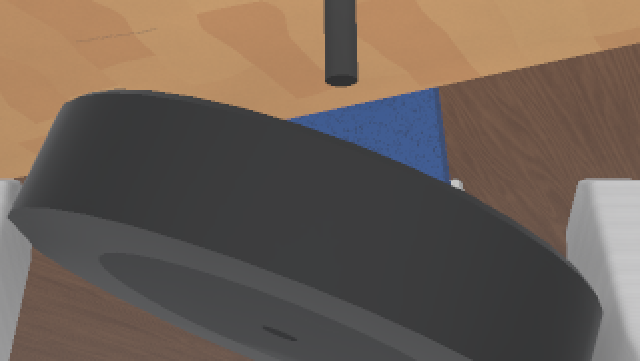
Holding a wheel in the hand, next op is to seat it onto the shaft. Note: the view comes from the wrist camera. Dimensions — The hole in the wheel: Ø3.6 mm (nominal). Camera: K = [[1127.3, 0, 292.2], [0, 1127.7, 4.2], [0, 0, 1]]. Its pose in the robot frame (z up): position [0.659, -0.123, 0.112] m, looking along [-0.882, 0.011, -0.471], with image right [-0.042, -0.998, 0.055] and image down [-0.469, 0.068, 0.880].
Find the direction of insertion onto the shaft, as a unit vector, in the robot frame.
[0.05, -0.06, -1.00]
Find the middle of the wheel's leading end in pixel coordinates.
[321, 220]
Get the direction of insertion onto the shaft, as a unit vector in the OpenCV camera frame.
[0.00, -0.91, 0.42]
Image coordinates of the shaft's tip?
[341, 80]
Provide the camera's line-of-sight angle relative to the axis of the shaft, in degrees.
69 degrees
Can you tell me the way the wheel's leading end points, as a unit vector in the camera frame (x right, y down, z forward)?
[0.35, -0.85, 0.40]
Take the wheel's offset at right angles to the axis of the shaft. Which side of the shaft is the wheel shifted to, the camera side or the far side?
The far side, 2 mm.
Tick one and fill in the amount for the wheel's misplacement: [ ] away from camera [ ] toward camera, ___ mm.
Away from camera, 2 mm
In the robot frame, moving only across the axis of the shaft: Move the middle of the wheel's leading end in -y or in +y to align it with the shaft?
-y
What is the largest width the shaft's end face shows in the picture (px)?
33 px
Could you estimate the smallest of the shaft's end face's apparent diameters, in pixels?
12 px
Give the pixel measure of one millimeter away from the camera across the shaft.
3.5
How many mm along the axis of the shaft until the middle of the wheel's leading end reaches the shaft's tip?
14 mm
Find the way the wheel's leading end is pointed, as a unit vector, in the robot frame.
[0.04, -0.40, -0.91]
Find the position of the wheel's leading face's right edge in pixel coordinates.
[598, 319]
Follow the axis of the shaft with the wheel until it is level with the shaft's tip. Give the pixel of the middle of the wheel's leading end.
[319, 86]
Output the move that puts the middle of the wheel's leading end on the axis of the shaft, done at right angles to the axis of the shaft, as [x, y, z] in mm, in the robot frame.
[1.7, -2.2, 0.2]
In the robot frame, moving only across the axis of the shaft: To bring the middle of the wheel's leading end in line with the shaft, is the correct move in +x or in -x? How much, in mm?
+x, 2 mm
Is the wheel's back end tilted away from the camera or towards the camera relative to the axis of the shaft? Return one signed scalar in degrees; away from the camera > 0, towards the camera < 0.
-1
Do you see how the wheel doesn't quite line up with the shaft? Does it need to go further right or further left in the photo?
It needs to go further right.
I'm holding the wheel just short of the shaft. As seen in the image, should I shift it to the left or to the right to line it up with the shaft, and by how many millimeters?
To the right, 2 mm
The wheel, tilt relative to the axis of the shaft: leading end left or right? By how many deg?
Right, 20 degrees
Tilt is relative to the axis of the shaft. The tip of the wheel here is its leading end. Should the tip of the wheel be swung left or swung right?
It should be swung left.
